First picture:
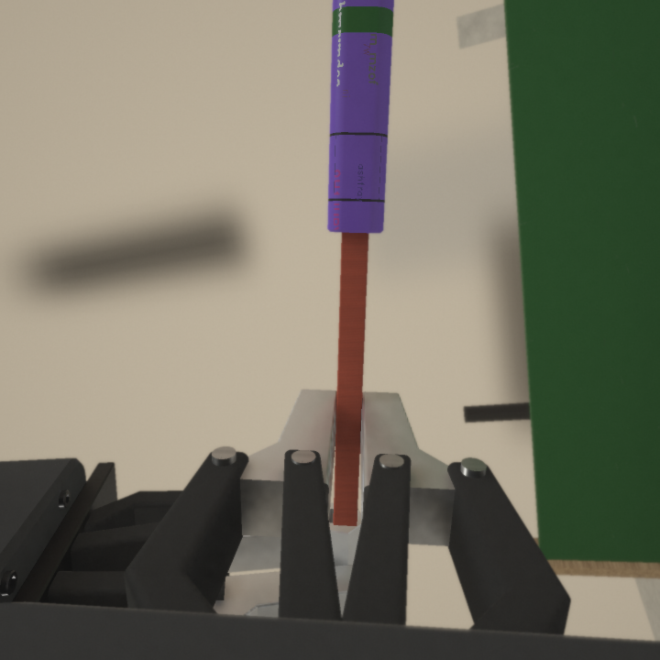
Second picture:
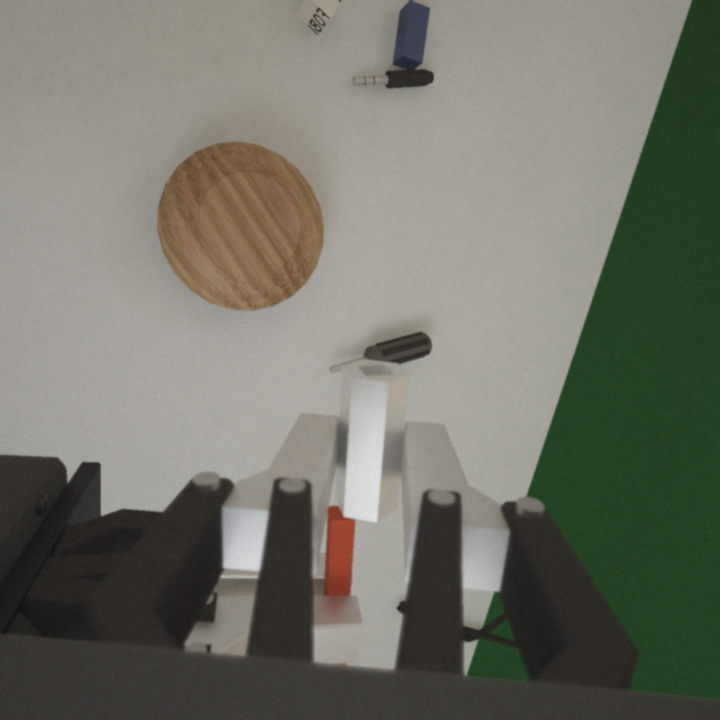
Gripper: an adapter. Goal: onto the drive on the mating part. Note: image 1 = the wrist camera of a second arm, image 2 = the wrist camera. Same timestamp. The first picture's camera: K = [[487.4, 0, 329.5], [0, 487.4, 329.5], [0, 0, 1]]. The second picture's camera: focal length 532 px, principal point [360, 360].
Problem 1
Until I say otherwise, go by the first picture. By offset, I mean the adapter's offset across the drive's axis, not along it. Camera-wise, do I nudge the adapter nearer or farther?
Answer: nearer

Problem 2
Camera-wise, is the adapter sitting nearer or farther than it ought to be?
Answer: farther

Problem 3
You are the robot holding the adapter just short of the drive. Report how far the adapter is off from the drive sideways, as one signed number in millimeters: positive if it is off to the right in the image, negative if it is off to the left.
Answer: -1.7 mm
